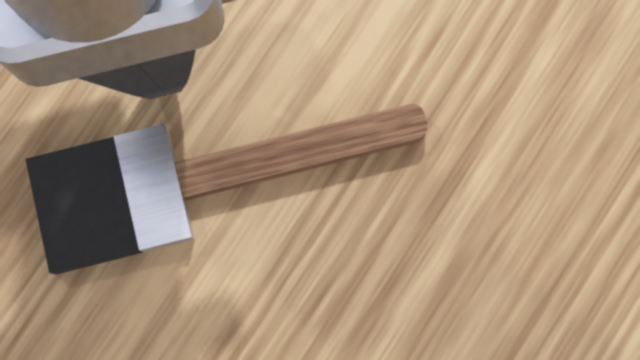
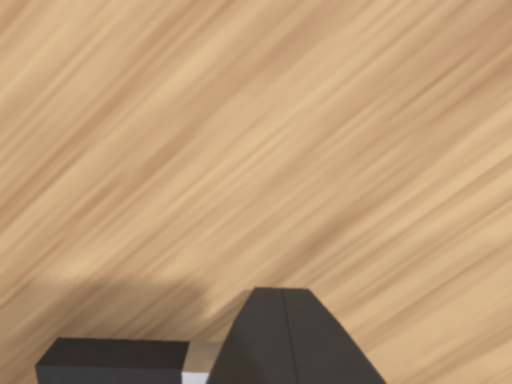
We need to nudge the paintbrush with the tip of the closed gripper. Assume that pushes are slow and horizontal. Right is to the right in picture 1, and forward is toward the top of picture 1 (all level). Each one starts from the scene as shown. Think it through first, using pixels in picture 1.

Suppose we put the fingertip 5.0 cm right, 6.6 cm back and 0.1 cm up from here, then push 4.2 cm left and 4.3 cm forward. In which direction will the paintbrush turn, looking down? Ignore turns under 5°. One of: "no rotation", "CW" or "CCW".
Center of mass: (183, 181)
Path: (261, 214) to (177, 129)
Looking along the push, its line passes 1.6 cm right of the center of mass.
Pushing on the right turns it counterclockwise.
Answer: CCW

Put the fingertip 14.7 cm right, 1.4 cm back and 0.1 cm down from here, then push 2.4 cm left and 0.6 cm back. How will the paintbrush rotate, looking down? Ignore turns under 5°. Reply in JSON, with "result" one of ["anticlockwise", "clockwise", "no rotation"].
Center of mass: (183, 181)
Path: (456, 112) to (408, 124)
Looking along the push, its line passes 0.1 cm right of the center of mass.
That leaves almost no lever to turn it.
Answer: {"result": "no rotation"}

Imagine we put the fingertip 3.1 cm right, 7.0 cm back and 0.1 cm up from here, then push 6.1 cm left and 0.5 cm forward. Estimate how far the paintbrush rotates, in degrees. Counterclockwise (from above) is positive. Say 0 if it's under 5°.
Center of mass: (183, 181)
Path: (222, 223) to (100, 213)
Looking along the push, its line passes 1.9 cm left of the center of mass.
Pushing on the left turns it clockwise.
Answer: -16
